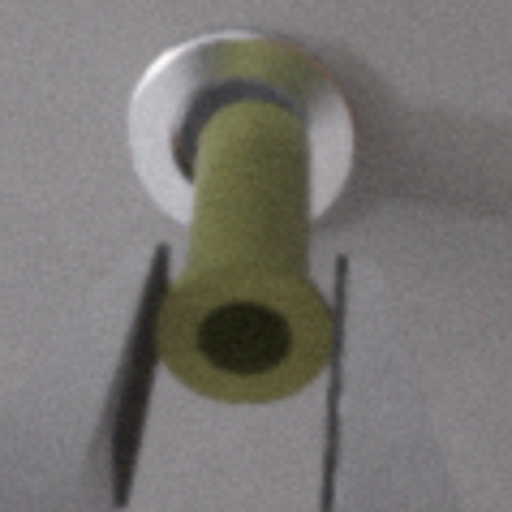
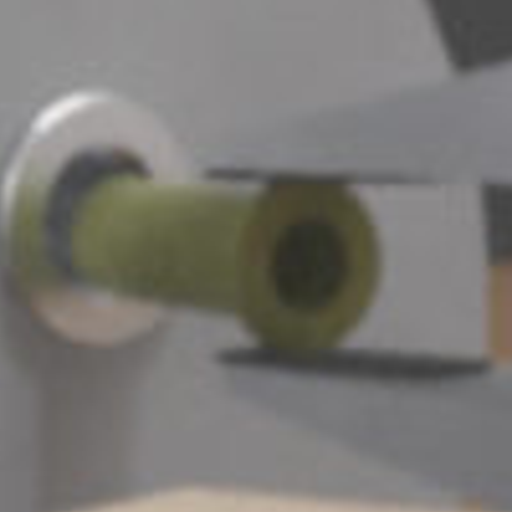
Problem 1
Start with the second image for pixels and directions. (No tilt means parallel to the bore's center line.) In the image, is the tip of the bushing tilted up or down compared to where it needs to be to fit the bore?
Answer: up
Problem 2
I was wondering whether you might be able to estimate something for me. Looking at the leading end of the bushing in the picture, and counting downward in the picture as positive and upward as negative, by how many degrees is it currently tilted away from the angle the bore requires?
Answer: -3°
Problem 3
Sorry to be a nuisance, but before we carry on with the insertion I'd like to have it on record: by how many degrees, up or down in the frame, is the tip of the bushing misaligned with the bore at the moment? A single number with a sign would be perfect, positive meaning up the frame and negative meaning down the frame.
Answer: +3°
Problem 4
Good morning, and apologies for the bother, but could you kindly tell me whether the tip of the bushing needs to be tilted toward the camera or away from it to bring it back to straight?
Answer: Toward
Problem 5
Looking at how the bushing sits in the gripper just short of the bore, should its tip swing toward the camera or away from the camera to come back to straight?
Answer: Its tip should swing 7° toward the camera.
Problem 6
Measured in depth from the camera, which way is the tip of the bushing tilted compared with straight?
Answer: Away from the camera
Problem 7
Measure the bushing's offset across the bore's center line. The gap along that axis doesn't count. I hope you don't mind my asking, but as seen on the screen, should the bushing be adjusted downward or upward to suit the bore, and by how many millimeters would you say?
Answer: Upward, 1.6 mm
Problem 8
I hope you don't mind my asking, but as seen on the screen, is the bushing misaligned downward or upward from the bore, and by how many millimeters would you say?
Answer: Downward, 1.6 mm
